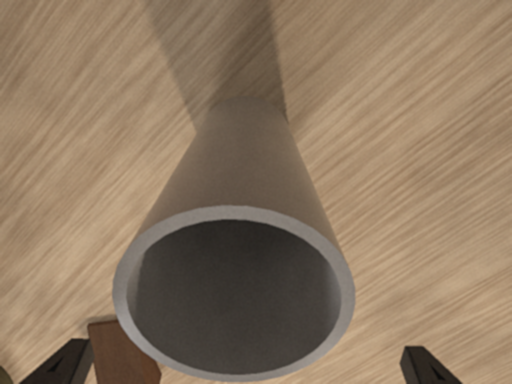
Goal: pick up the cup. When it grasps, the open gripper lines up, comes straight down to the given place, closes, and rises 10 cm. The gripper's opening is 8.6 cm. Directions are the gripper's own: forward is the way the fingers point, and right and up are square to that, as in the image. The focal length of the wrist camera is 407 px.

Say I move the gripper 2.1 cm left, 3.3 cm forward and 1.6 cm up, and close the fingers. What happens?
A finger hits the cup on the way in.

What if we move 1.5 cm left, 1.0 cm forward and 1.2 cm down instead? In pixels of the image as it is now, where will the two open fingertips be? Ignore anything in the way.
[63, 345] and [336, 351]

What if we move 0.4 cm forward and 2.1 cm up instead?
[83, 281] and [414, 289]

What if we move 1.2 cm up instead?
[85, 317] and [410, 325]

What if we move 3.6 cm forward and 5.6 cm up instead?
[102, 109] and [404, 117]

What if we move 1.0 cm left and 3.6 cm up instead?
[23, 244] and [391, 253]

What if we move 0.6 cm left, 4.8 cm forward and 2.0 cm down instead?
[127, 280] and [339, 285]

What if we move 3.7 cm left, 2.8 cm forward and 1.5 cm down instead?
[22, 306] and [264, 312]

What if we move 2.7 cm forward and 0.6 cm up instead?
[118, 265] and [380, 271]
